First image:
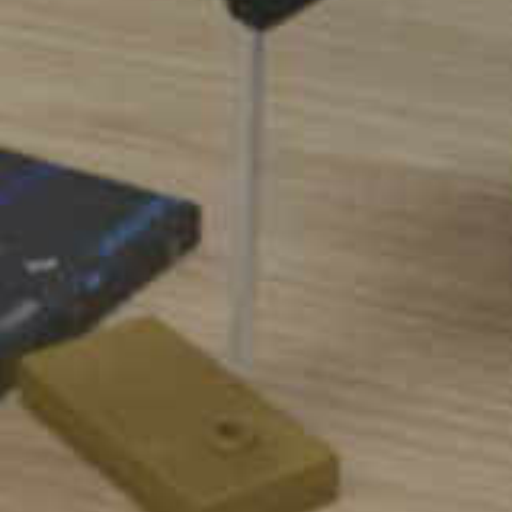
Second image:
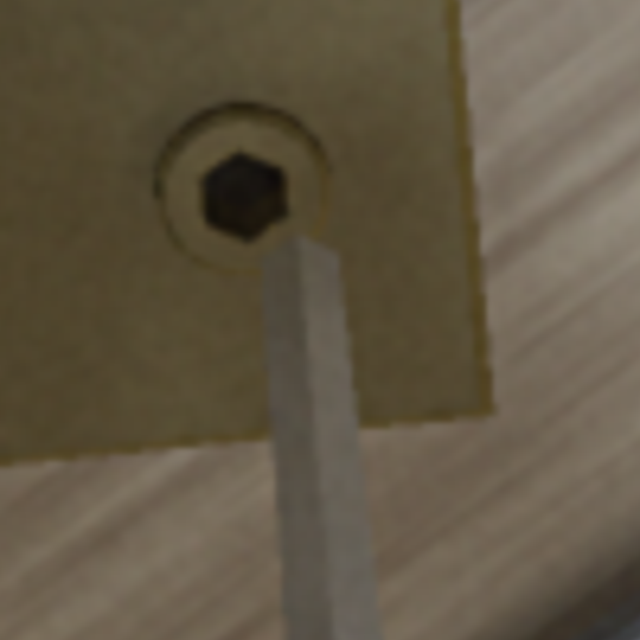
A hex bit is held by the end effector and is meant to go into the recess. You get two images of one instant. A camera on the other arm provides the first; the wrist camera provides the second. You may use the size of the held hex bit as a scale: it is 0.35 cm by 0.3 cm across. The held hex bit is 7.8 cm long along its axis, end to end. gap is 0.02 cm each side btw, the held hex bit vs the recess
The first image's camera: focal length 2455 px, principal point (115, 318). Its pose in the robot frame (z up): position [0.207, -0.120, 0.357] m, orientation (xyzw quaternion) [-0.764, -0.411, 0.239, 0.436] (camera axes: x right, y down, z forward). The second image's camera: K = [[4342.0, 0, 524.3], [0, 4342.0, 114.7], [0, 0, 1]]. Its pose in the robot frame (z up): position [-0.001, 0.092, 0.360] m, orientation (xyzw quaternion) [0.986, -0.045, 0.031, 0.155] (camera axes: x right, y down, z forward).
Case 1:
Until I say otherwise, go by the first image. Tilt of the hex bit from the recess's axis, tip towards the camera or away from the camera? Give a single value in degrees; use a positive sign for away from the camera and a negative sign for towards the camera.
0
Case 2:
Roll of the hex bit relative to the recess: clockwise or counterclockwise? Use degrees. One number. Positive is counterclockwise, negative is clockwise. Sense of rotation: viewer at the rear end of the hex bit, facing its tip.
-2
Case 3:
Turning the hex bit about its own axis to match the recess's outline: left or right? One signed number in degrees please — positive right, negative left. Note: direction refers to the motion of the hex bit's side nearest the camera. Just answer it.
2
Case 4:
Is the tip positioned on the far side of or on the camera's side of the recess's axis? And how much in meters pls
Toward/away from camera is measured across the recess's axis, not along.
Camera's side, 0.0016 m
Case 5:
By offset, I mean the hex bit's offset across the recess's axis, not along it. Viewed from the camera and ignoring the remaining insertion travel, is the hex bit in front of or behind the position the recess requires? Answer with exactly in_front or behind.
in_front
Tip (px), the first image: (242, 364)
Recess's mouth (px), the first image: (230, 429)
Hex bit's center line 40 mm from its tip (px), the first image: (250, 69)
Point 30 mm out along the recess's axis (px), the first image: (234, 219)
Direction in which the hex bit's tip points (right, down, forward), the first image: [0.00, 0.86, 0.51]
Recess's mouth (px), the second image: (243, 197)
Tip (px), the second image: (300, 274)
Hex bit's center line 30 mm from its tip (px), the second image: (328, 581)
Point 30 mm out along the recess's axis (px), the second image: (255, 470)
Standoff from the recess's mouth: 0.0106 m
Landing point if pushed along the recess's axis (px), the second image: (293, 189)
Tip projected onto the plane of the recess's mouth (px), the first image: (241, 436)
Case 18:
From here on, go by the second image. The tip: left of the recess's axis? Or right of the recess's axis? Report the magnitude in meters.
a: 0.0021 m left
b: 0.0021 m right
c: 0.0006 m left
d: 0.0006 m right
b
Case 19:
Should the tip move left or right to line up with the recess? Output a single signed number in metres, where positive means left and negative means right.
0.0021
